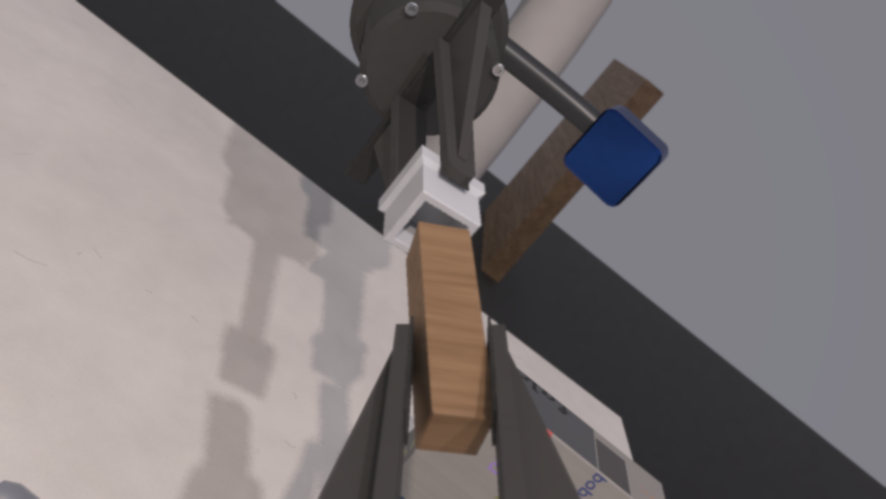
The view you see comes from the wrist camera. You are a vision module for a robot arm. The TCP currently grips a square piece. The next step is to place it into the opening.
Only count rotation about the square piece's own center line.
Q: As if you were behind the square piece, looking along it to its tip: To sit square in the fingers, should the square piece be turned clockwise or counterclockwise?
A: counterclockwise
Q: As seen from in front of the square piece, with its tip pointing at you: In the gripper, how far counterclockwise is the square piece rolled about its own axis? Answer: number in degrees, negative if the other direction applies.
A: 16
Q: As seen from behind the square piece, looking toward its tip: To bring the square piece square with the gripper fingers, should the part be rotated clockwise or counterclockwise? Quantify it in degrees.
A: 16 degrees counterclockwise
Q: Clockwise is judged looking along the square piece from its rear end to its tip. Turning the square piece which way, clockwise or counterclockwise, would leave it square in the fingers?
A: counterclockwise
